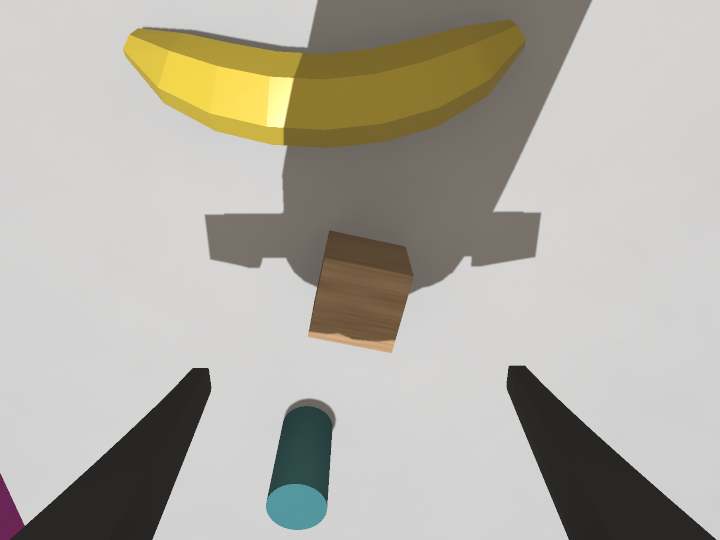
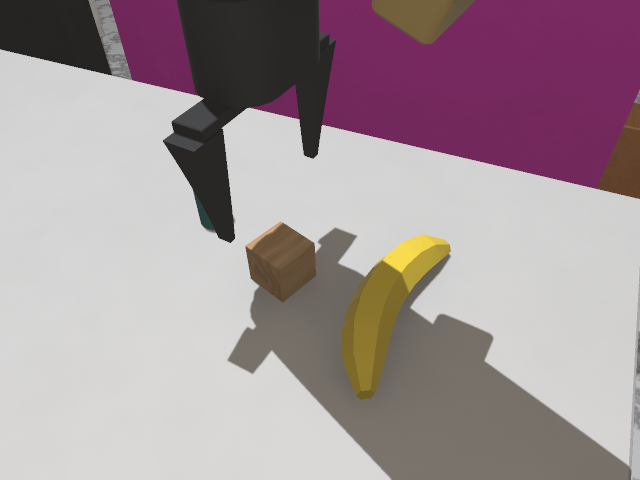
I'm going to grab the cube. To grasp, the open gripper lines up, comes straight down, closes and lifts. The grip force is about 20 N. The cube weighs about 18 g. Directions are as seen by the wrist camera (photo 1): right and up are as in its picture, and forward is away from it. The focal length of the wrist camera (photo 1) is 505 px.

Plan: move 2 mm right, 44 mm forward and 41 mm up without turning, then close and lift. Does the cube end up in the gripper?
No

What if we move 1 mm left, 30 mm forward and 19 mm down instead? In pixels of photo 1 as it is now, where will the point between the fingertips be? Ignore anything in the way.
(356, 415)

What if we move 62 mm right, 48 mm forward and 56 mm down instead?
(525, 499)

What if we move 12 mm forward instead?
(359, 368)

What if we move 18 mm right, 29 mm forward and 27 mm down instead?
(412, 438)

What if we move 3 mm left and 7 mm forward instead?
(348, 371)

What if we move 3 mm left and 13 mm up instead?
(348, 330)

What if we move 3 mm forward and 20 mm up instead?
(358, 304)
